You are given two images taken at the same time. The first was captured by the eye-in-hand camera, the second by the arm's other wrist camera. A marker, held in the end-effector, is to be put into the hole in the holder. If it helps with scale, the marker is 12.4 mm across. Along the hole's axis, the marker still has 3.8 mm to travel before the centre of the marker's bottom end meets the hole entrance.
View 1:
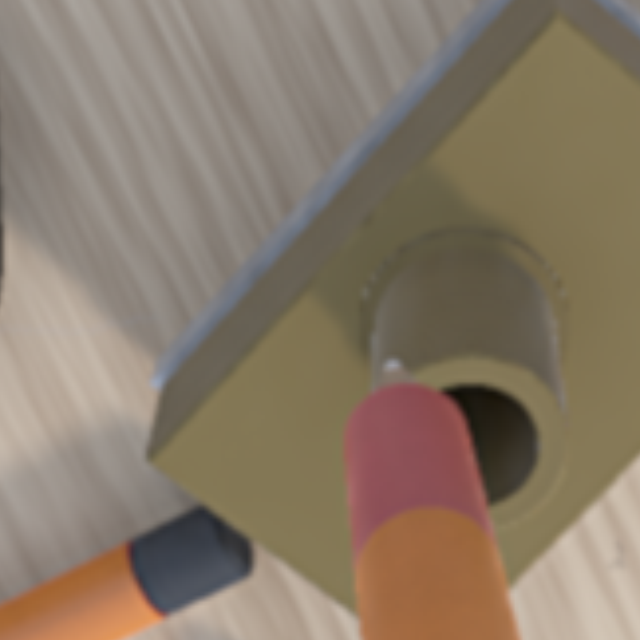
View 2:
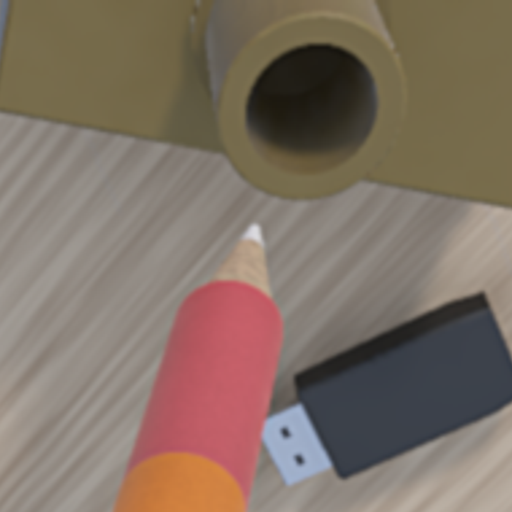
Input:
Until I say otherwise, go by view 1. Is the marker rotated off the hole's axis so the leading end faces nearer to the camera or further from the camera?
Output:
further
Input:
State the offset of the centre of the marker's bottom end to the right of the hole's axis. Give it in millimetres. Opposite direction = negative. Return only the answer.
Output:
-8.6
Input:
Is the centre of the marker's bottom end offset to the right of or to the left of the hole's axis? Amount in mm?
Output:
left, 8.6 mm
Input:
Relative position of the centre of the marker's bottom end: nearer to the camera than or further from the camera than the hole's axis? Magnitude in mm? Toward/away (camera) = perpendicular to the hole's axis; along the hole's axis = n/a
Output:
nearer, 11.9 mm
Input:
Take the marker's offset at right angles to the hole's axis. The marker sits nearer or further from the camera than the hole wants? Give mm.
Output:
Nearer, 11.9 mm.
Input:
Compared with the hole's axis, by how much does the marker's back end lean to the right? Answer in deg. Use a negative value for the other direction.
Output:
3.3
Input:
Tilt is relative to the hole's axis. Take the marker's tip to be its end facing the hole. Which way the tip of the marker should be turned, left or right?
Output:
It should be turned to the right.
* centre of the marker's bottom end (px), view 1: (392, 366)
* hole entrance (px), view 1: (470, 446)
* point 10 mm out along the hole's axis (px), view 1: (472, 487)
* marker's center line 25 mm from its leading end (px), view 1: (403, 432)
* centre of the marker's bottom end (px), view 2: (254, 229)
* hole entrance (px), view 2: (311, 110)
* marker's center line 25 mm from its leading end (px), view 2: (231, 318)
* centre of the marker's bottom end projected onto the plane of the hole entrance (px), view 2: (252, 218)
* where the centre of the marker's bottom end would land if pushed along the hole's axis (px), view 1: (392, 352)
